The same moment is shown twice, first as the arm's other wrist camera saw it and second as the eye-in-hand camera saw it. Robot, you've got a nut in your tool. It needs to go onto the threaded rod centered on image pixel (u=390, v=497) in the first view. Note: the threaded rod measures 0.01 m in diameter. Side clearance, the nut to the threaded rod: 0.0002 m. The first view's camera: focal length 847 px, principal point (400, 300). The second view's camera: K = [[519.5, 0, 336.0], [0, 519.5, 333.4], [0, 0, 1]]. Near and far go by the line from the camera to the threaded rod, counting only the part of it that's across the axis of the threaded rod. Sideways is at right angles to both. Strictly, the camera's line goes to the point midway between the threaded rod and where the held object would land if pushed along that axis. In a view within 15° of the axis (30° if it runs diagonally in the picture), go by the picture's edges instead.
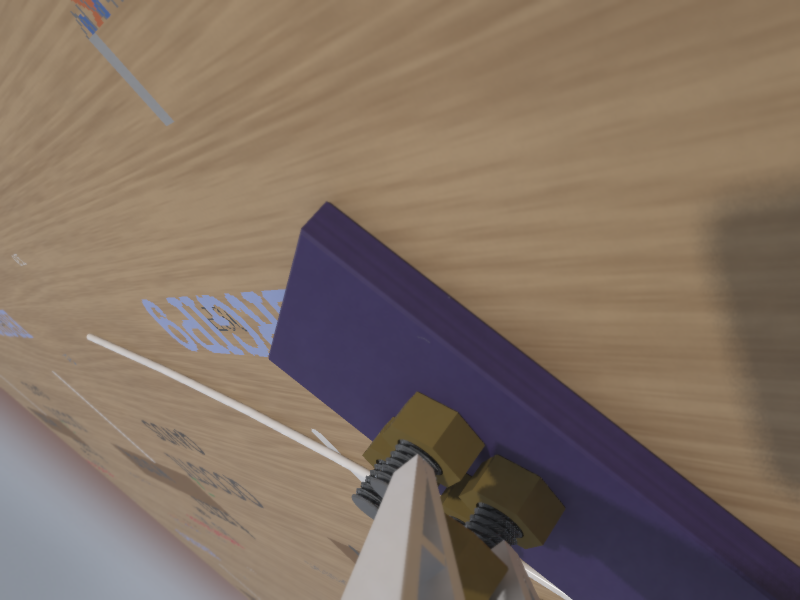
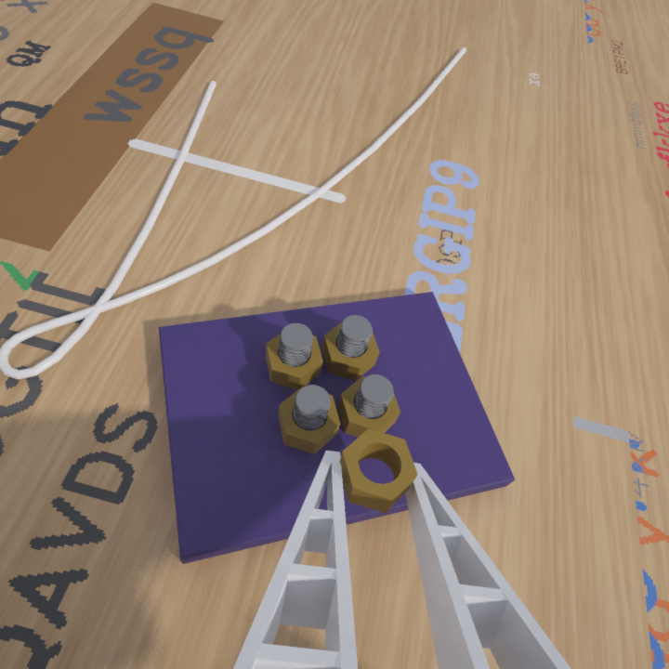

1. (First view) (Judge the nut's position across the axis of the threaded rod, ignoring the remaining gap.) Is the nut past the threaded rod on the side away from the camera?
No

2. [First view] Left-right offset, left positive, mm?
-12.7 mm

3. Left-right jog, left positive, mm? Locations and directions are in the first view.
12.7 mm

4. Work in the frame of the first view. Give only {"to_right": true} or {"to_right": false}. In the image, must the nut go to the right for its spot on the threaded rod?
{"to_right": false}

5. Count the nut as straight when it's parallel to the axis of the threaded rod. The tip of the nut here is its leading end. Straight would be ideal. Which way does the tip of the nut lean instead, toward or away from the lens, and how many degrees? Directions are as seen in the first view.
Toward the lens, 5.3°
